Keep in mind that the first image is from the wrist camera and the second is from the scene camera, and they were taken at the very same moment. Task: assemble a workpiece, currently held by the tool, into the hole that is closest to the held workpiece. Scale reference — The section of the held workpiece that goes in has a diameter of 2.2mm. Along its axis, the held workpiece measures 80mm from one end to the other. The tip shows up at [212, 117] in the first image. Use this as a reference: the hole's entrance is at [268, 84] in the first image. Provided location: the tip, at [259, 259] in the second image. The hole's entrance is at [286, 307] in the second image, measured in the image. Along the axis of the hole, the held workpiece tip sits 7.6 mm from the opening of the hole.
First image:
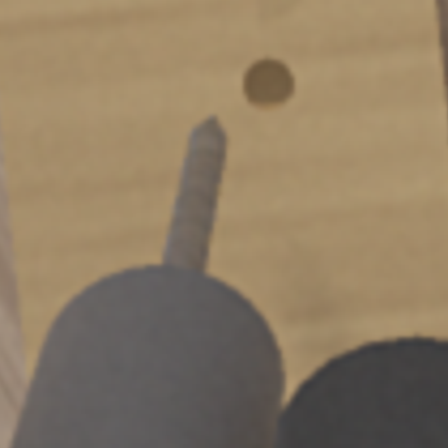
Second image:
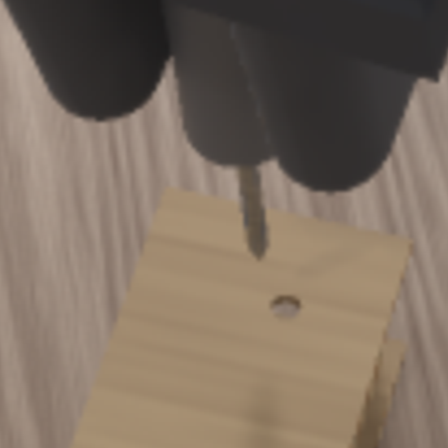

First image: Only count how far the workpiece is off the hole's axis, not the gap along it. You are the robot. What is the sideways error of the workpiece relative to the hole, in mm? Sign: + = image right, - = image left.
-3 mm
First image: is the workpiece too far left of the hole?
yes
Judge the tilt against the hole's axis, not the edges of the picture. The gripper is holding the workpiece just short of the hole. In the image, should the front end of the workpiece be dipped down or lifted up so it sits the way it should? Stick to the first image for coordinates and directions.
down
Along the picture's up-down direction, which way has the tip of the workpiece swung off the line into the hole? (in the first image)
Upward
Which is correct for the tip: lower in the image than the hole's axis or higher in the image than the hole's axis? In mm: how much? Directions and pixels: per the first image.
0 mm
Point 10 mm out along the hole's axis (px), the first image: [257, 122]
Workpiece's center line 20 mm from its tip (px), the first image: [181, 279]
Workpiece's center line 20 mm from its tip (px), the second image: [247, 166]
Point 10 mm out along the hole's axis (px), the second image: [286, 251]
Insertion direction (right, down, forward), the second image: [0.01, 0.53, 0.85]
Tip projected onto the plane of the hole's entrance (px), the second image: [260, 301]
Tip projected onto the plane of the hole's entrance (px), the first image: [223, 89]
